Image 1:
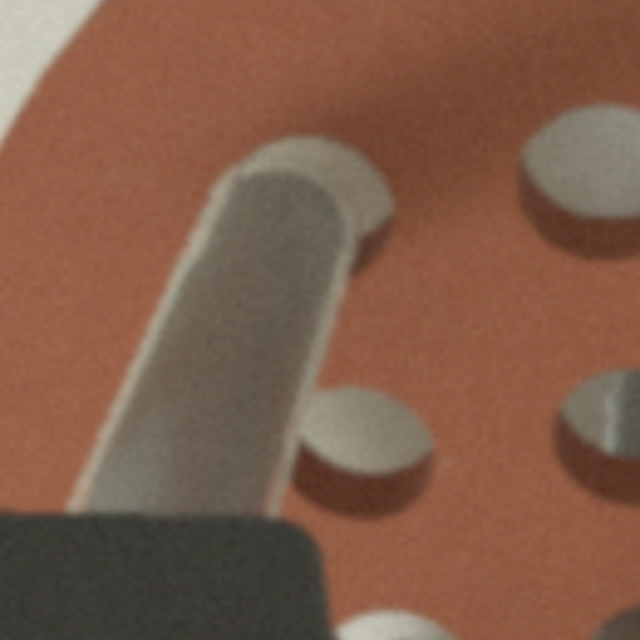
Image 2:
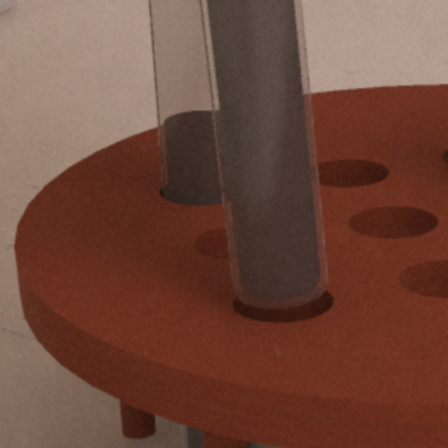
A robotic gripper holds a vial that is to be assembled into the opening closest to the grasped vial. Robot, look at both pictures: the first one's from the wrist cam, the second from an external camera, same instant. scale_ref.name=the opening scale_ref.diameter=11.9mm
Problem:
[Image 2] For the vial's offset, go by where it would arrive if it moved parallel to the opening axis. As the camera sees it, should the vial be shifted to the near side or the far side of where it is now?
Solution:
the far side
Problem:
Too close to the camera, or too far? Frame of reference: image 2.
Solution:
Too close.
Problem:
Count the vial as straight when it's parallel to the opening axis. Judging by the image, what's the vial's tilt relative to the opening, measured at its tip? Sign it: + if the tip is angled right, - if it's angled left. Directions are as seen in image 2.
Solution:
3°
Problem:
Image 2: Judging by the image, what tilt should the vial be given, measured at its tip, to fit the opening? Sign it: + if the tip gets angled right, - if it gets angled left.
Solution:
-3°
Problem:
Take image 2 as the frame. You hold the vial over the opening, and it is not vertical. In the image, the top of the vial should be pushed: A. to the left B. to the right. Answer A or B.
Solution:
B
